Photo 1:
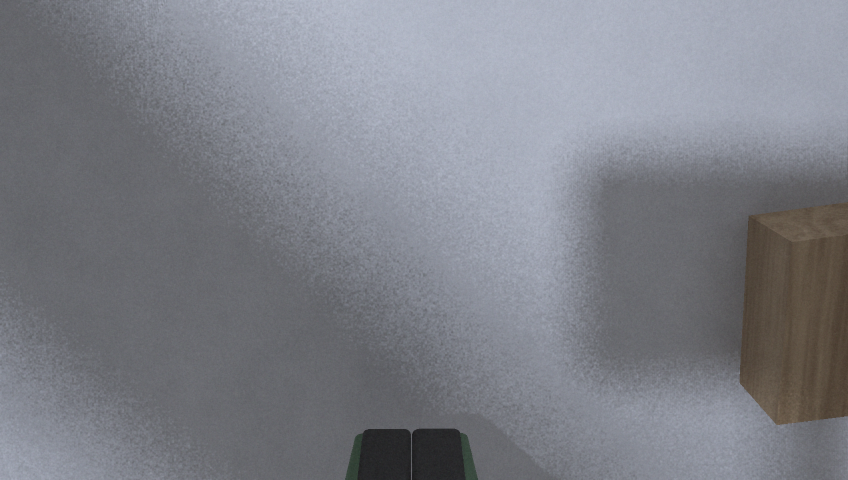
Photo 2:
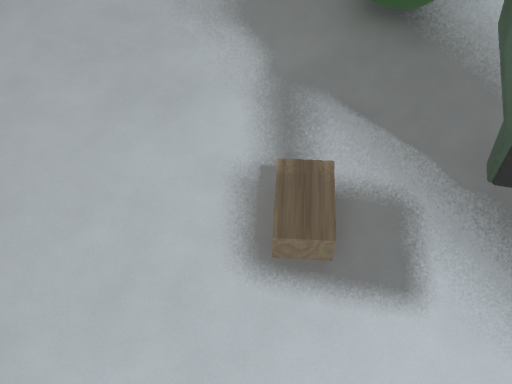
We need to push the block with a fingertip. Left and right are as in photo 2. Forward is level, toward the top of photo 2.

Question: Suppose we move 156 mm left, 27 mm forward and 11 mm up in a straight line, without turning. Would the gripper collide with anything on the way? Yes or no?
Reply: No
